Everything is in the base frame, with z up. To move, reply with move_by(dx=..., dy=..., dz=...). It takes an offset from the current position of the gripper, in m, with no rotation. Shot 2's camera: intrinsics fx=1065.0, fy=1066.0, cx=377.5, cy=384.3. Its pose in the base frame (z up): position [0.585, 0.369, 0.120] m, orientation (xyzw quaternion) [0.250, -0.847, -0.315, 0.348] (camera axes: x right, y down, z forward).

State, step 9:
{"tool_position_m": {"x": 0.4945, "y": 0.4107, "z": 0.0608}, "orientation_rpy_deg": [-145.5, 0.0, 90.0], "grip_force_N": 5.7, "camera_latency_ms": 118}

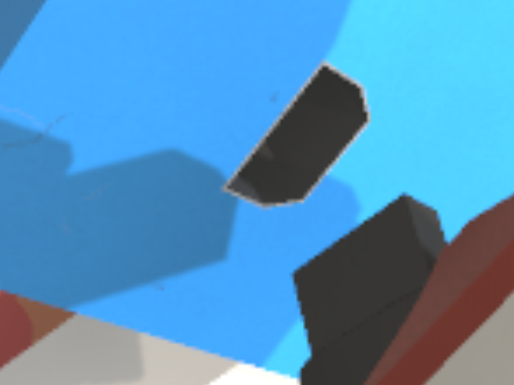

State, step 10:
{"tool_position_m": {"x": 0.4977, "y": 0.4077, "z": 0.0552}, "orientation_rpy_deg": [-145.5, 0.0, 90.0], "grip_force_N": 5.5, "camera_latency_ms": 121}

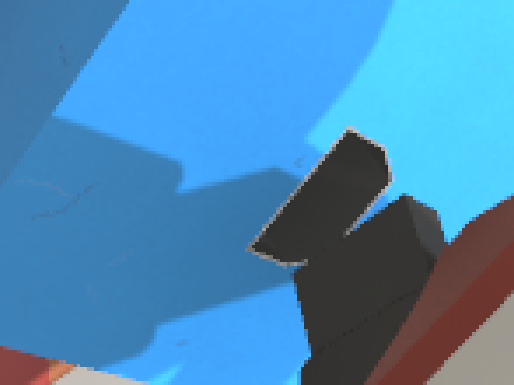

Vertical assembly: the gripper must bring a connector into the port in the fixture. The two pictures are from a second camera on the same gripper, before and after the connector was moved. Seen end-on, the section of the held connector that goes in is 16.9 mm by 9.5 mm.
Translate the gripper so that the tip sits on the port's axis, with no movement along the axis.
move_by(dx=0.0049, dy=-0.0001, dz=0.0000)
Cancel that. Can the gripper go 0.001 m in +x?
move_by(dx=0.0010, dy=0.0000, dz=0.0000)
